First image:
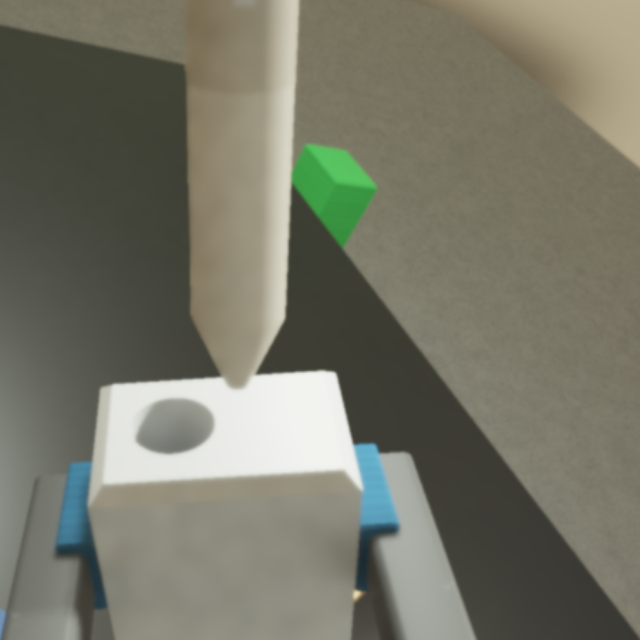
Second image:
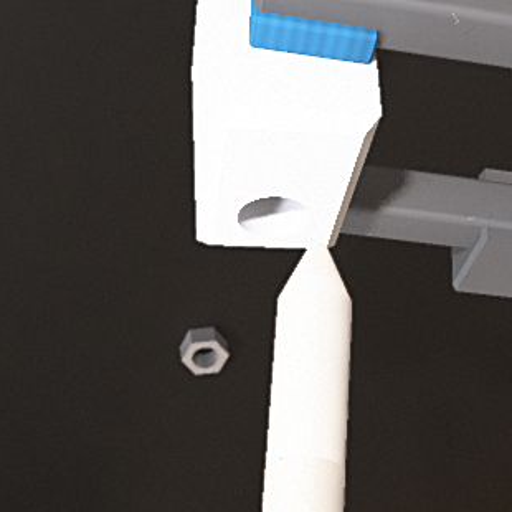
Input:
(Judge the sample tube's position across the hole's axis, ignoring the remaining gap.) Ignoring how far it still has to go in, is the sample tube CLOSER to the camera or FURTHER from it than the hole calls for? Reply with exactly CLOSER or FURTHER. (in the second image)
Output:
CLOSER
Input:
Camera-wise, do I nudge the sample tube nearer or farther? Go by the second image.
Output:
farther
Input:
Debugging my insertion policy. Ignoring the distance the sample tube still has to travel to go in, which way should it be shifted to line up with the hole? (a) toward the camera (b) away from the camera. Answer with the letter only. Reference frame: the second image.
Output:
b
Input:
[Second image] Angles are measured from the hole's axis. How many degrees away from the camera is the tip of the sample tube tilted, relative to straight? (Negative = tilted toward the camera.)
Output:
4°
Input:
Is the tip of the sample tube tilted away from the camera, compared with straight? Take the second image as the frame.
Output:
Yes
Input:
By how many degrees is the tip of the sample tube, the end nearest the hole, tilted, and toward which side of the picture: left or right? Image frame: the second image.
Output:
6° to the right
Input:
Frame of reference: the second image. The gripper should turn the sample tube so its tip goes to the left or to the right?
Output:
So the tip goes to the left.
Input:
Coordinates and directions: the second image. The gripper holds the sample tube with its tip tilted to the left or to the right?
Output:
The tip is tilted to the right.
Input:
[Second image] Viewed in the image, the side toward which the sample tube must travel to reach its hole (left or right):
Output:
Left
